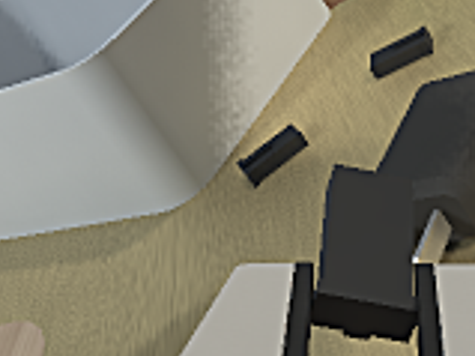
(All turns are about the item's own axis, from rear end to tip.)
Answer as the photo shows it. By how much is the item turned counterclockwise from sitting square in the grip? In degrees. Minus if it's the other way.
-13
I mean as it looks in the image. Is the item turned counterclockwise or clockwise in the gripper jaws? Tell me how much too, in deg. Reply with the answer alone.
clockwise, 13 degrees
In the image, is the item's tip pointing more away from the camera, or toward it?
away
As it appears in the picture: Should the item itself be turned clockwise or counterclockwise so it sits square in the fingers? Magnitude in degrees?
counterclockwise, 13 degrees
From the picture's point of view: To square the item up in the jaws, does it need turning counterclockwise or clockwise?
counterclockwise
